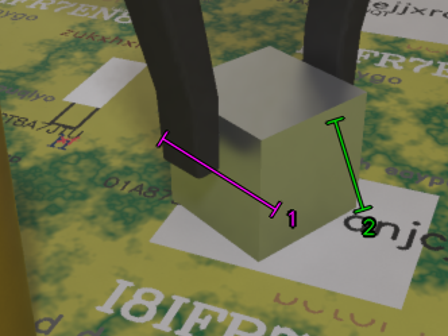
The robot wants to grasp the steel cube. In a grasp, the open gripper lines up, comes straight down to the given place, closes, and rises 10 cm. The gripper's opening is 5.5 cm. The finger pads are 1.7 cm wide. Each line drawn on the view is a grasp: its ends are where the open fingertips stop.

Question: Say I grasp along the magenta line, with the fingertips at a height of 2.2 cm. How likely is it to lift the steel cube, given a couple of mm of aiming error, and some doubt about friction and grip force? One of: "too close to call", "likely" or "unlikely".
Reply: likely
